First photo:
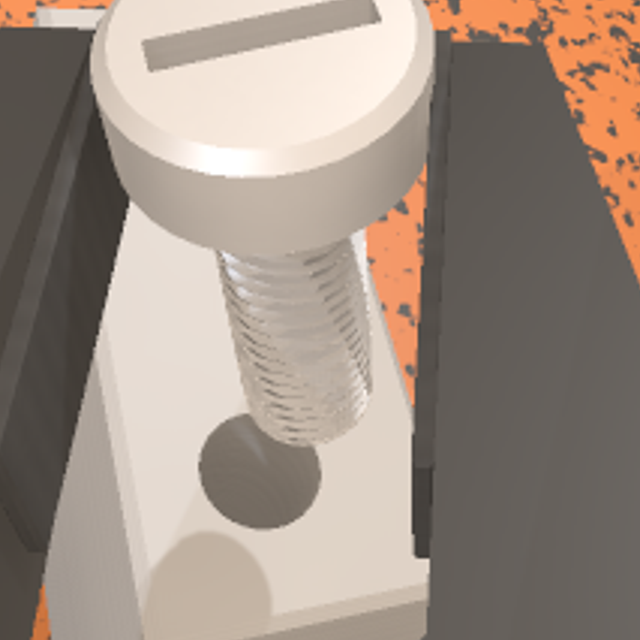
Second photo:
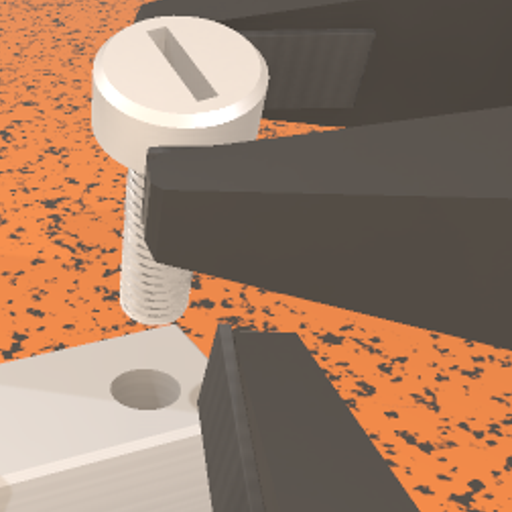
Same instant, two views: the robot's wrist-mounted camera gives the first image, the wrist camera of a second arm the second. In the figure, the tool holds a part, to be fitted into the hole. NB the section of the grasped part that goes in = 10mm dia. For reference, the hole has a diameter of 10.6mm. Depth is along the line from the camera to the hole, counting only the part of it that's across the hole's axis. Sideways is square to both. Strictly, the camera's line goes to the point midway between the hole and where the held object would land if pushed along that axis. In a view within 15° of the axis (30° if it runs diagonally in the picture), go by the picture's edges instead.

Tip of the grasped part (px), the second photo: (153, 300)
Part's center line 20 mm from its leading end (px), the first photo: (290, 238)
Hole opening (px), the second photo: (145, 388)
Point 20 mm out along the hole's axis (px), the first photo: (328, 352)
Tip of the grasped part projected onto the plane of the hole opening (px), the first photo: (259, 476)
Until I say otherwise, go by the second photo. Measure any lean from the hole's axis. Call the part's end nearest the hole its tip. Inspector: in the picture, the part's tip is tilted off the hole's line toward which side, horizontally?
Left
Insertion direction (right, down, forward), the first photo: [-0.39, 0.62, 0.68]
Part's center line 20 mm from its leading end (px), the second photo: (165, 195)
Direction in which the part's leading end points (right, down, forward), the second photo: [0.01, 0.59, 0.81]
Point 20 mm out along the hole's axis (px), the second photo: (149, 270)
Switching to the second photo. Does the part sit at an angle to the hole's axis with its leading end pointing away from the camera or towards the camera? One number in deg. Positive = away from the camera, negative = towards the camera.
+20
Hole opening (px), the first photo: (260, 469)
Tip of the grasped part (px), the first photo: (310, 390)
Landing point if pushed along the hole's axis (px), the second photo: (150, 388)
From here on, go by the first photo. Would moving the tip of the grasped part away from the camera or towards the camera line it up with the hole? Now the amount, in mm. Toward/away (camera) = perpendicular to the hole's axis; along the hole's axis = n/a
0.7 mm away
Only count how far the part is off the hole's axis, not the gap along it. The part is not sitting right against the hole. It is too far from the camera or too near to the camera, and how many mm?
Too near to the camera, by 0.7 mm.
